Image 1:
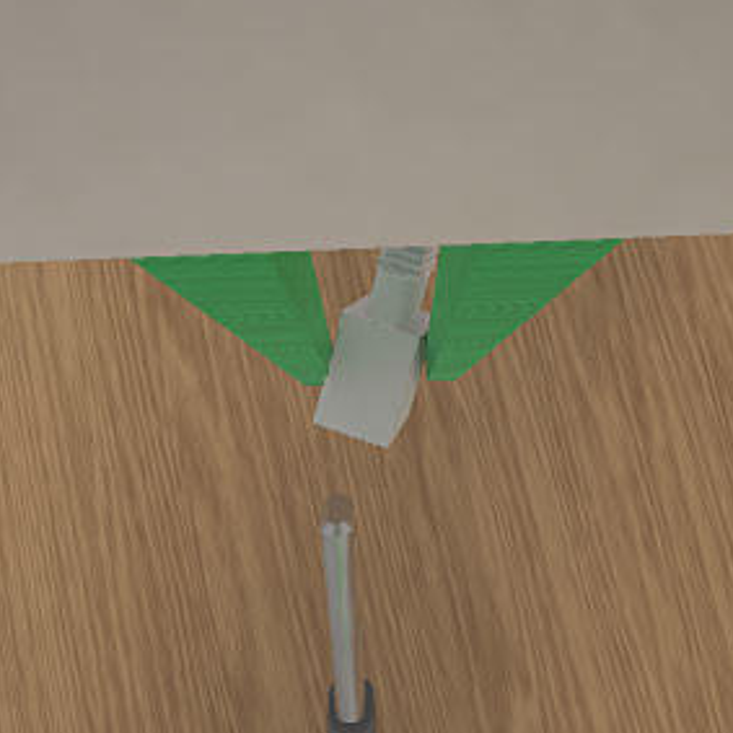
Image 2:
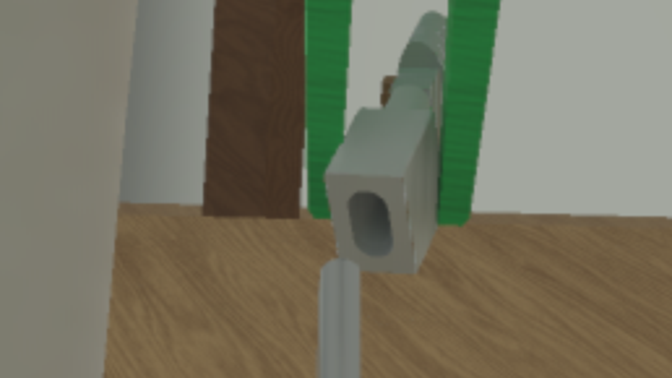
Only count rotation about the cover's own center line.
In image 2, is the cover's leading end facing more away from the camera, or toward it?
Toward

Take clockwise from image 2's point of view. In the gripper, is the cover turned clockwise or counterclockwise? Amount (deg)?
Counterclockwise, 13 deg
